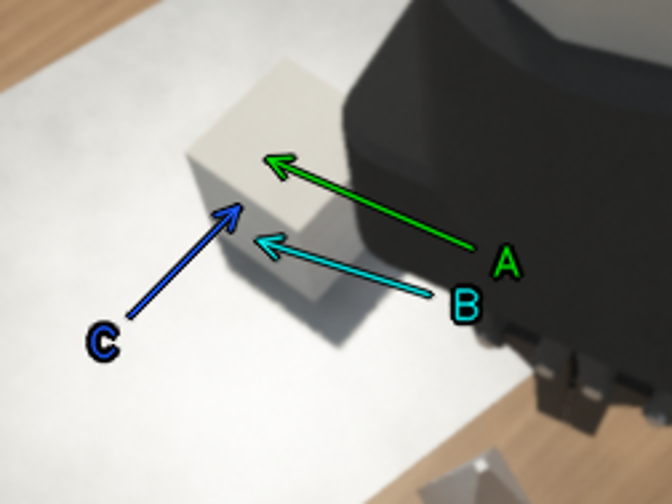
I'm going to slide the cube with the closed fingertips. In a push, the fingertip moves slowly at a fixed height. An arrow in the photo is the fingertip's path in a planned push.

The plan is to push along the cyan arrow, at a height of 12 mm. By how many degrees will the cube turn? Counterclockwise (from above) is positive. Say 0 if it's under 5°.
-54
